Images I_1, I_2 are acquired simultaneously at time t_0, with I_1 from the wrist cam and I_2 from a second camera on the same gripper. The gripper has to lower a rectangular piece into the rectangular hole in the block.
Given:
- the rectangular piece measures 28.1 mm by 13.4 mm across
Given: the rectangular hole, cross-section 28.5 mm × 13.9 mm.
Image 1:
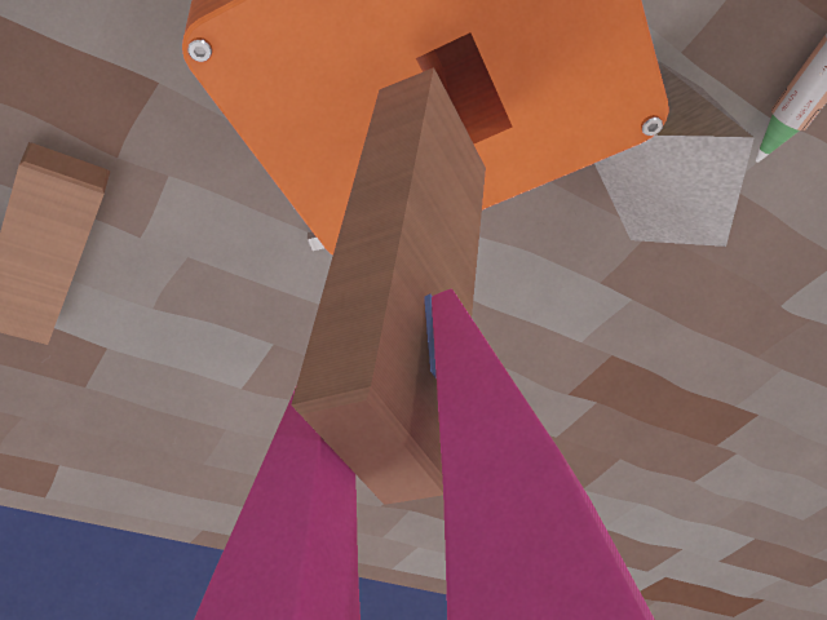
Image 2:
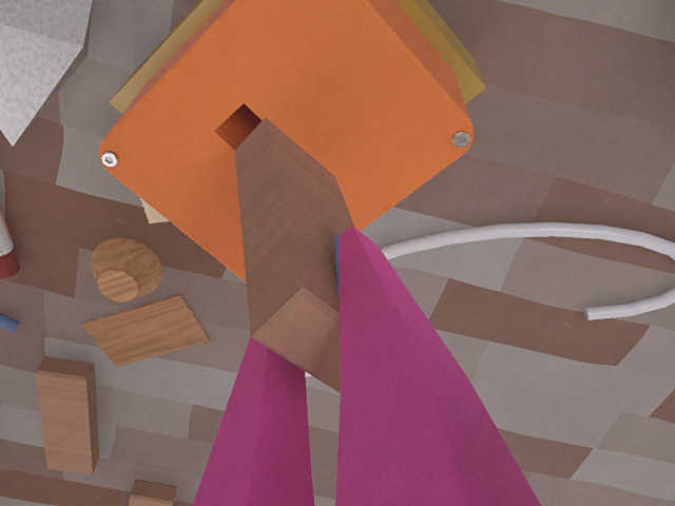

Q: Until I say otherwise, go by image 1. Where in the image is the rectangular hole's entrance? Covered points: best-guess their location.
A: (466, 94)

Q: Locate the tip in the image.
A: (434, 126)

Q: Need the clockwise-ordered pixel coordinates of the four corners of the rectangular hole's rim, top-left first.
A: (415, 58), (470, 32), (512, 127), (462, 149)

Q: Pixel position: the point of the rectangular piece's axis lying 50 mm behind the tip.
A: (407, 277)

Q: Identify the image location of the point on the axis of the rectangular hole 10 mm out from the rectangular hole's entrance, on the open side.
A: (472, 116)

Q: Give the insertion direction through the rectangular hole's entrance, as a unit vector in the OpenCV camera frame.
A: [-0.09, -0.71, 0.69]

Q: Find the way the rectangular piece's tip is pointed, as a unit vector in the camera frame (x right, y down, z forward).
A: [0.12, -0.72, 0.69]

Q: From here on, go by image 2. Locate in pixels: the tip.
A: (285, 162)

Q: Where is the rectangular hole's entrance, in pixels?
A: (262, 148)

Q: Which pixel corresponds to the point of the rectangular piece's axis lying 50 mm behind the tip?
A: (306, 246)

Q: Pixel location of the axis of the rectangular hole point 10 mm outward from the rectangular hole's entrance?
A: (258, 163)

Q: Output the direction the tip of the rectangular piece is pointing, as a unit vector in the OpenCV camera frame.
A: [-0.17, -0.51, 0.84]

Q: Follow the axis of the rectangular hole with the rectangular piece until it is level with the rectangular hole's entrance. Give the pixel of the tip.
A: (289, 141)

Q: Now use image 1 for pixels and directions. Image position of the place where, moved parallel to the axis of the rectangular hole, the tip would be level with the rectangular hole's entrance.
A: (428, 94)

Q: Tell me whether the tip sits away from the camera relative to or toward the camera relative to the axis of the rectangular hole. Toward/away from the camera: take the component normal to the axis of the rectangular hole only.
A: toward

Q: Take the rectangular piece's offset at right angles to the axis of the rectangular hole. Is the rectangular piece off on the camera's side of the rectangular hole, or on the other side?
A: the camera's side

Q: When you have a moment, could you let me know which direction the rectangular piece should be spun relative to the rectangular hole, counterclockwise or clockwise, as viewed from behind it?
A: Clockwise

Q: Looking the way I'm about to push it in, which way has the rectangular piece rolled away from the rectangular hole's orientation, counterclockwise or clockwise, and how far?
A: Counterclockwise, 2°.

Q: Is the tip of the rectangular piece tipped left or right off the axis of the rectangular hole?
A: right

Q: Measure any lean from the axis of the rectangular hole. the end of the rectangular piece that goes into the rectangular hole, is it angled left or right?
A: right

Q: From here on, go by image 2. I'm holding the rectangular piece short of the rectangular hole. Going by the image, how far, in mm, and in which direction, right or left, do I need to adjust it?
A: 7.9 mm, left

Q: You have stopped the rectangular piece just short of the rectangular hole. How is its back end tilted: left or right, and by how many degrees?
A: Right, 10°

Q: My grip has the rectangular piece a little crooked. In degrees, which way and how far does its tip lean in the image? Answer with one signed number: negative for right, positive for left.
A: 10°
